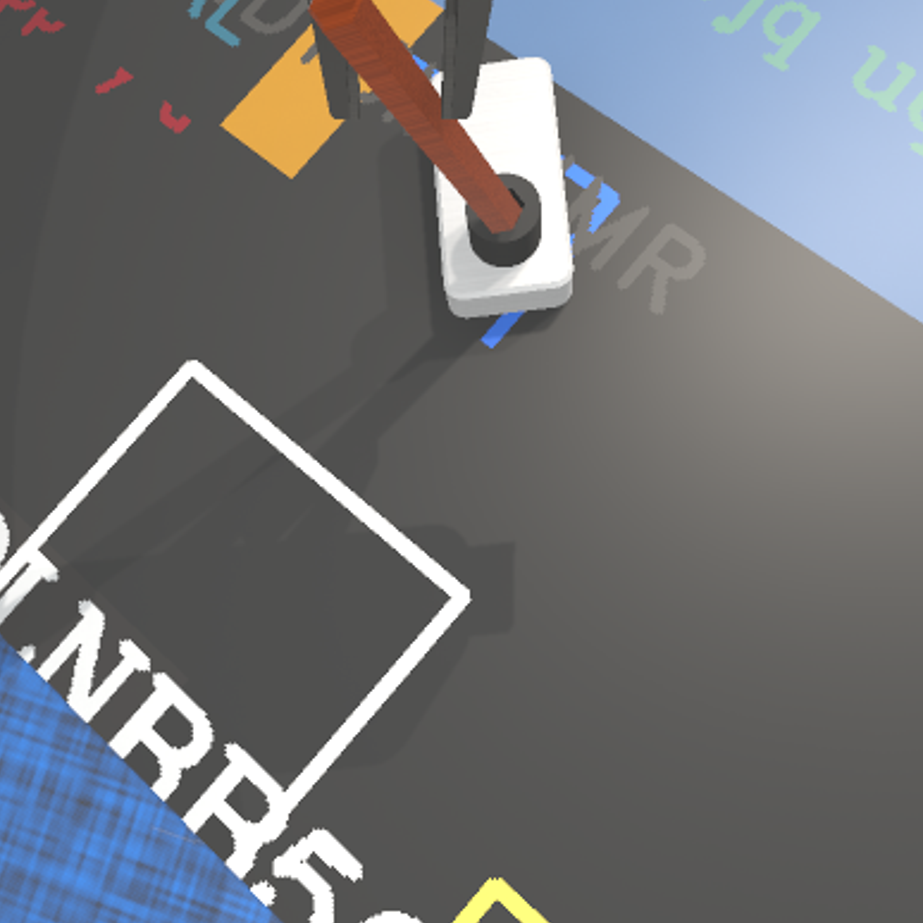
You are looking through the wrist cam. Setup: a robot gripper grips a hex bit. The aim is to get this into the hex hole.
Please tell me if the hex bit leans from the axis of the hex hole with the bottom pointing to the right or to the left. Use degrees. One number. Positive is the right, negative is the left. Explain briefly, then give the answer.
Bottom at (502,214)
50 mm back along its center line: (405,90)
If it were straight, that would be at (486,39)
The difference has a component of 85.2 px to the left
At about 6.8 px/mm, that's 85.2 / 6.8 = 12.5 mm
Its top leans asin(12.5 / 50) = 14° that way, so its bottom points to the right
So: 14
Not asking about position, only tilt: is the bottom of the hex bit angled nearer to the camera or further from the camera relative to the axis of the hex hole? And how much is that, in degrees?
6° further
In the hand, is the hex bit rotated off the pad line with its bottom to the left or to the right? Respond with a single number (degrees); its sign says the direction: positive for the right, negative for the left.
23
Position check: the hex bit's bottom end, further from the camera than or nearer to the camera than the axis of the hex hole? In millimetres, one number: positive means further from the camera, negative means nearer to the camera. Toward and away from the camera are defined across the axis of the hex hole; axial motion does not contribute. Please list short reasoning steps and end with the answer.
Bottom at (502,214), hex hole at (502,207)
Gap along the axis ≈ 2.5 mm
Pushed straight in, it lands at (503,221)
Its miss has a component of 13.7 px nearer to the camera
Scale that way ≈ 4.54 px/mm
Offset = 13.7 / 4.54 = 3.0 mm
So: -3.0
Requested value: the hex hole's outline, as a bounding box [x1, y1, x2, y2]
[481, 188, 524, 226]
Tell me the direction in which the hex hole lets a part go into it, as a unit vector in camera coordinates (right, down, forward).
[0.15, 0.20, 0.97]
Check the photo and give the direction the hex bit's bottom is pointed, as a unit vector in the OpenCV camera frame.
[0.38, 0.07, 0.92]
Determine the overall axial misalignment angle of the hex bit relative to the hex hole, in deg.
16
